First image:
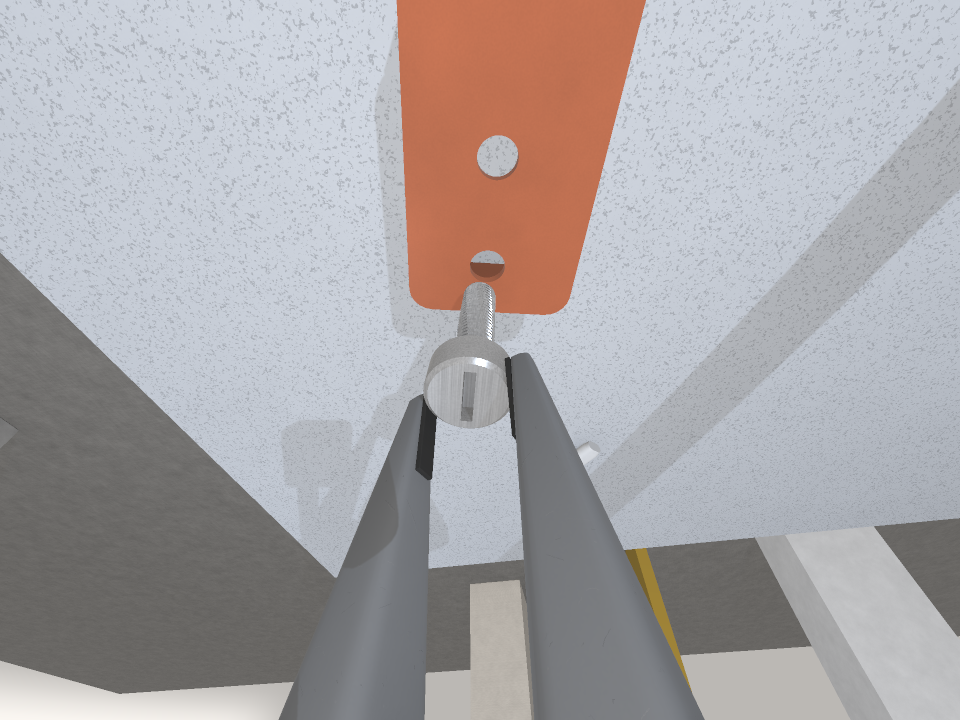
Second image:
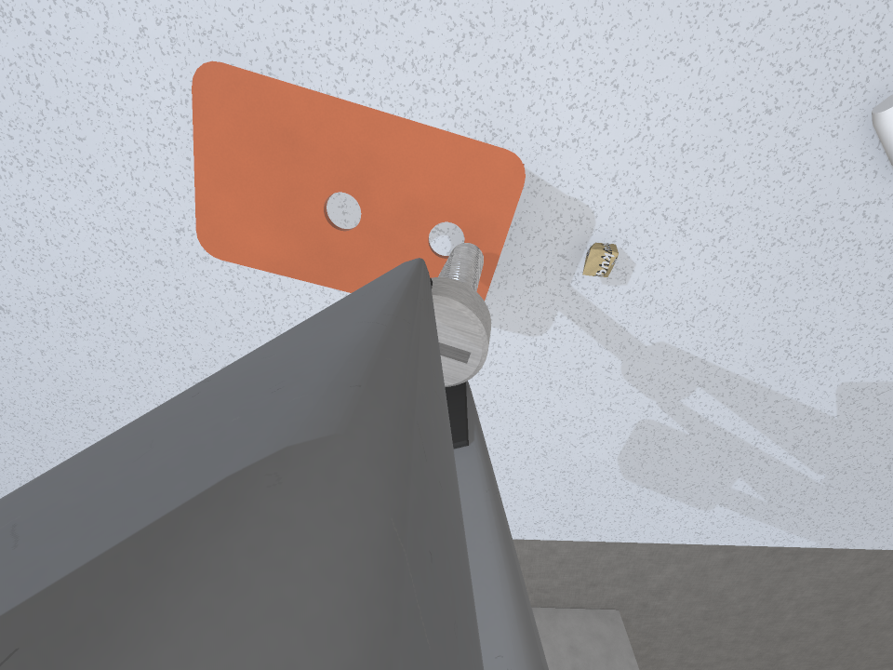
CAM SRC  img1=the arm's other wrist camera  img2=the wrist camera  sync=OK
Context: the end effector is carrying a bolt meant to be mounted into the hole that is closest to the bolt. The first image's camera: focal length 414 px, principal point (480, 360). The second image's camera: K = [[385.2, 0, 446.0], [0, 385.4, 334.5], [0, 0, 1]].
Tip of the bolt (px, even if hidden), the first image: (479, 296)
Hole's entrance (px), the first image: (487, 266)
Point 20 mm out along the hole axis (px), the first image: (488, 288)
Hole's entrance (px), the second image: (446, 240)
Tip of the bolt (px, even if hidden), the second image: (466, 259)
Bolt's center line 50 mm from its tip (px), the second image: (449, 304)
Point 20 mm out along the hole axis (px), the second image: (445, 251)
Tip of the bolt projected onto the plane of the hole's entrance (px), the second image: (466, 253)
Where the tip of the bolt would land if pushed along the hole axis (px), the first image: (479, 285)
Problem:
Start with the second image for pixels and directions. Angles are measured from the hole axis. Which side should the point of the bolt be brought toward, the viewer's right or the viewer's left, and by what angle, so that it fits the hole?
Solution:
The viewer's left, 8°
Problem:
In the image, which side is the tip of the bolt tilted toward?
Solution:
Right
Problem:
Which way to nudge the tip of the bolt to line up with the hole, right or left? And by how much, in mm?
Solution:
Left, 9 mm
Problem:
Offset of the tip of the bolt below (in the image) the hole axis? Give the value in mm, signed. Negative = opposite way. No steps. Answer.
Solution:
+6
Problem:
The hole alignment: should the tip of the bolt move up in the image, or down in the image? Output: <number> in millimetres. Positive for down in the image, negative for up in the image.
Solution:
-6
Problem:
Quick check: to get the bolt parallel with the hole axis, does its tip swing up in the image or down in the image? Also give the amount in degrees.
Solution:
Down, 2 degrees
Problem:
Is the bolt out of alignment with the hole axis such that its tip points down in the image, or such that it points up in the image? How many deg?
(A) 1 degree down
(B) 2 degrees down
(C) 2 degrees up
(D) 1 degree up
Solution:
C
